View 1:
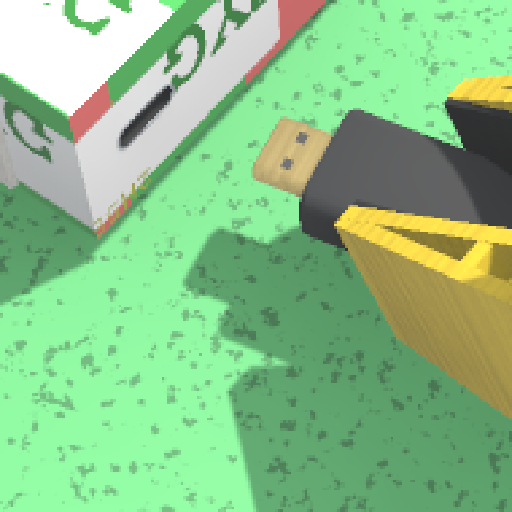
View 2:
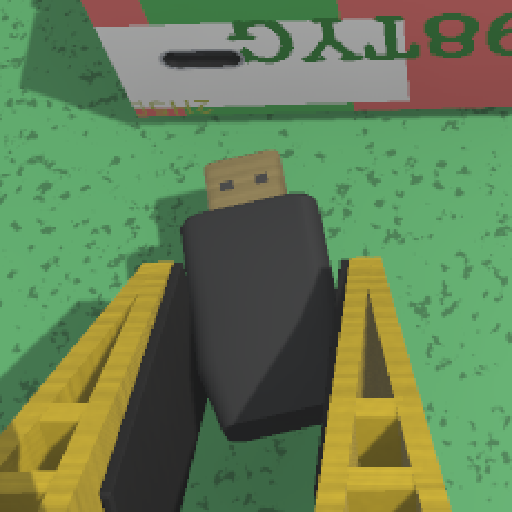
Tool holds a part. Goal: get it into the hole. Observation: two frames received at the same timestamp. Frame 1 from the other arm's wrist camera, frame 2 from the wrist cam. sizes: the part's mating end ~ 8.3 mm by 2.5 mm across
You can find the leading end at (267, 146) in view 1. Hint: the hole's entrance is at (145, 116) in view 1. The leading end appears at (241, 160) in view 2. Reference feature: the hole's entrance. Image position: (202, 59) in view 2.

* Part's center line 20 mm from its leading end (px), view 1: (436, 212)
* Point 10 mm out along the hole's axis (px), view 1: (217, 162)
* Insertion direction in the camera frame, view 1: [-0.80, -0.53, 0.29]
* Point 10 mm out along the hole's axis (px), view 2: (193, 136)
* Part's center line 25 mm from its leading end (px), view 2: (278, 386)
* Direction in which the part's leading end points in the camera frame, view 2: [-0.21, -0.84, 0.51]
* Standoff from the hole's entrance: 12.6 mm
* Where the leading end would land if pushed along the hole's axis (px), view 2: (249, 62)
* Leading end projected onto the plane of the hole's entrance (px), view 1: (177, 90)
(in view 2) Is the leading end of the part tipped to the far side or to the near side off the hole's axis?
Far side
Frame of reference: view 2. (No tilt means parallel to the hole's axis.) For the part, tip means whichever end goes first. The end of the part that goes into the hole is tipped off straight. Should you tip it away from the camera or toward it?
toward
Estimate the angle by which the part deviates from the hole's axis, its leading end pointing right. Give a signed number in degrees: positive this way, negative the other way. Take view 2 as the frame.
-12
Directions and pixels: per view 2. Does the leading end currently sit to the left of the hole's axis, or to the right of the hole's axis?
Right
